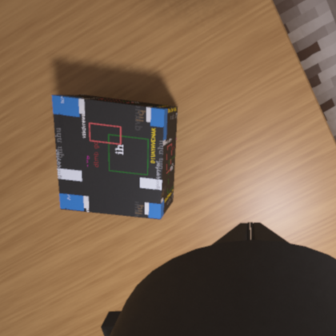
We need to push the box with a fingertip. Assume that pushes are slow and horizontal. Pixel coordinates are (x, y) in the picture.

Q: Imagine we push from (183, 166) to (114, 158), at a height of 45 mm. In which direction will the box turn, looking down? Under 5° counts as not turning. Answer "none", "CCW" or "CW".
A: none
